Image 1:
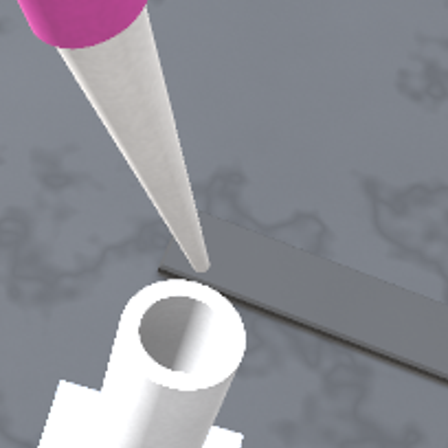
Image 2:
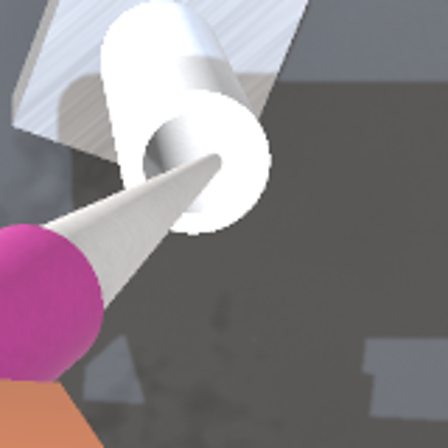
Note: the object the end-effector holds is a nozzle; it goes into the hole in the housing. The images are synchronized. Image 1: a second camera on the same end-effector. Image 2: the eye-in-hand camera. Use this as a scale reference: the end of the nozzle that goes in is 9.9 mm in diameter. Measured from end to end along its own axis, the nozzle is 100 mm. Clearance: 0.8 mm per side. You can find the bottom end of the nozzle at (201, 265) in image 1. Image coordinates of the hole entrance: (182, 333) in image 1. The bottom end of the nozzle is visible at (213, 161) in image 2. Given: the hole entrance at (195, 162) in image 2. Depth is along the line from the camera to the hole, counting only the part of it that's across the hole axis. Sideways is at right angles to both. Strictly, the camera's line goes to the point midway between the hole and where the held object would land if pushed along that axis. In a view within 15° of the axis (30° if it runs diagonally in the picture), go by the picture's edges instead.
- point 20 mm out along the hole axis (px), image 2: (214, 220)
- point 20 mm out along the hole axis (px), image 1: (213, 246)
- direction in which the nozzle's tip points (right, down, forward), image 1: [0.31, 0.42, 0.85]
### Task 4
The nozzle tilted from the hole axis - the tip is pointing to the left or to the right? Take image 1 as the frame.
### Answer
right
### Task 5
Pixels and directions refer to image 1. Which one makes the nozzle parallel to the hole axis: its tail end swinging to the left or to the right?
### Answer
right
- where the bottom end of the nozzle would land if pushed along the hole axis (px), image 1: (185, 311)
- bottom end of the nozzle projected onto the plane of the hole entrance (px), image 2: (203, 133)
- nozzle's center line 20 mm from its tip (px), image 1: (161, 170)
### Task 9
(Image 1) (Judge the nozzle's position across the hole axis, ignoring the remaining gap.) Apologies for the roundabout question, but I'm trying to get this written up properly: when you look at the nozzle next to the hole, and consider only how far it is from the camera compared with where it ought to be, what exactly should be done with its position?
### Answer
Move it closer to the camera
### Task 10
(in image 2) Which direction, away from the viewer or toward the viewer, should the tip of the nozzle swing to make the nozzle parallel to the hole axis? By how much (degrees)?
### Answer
11 degrees toward
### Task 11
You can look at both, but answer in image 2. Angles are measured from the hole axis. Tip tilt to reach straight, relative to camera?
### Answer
11° toward the camera.
